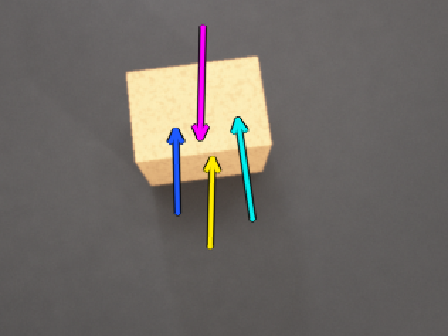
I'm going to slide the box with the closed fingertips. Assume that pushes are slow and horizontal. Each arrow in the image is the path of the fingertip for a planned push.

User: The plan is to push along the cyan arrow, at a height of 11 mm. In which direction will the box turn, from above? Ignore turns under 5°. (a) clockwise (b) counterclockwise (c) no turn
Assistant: b
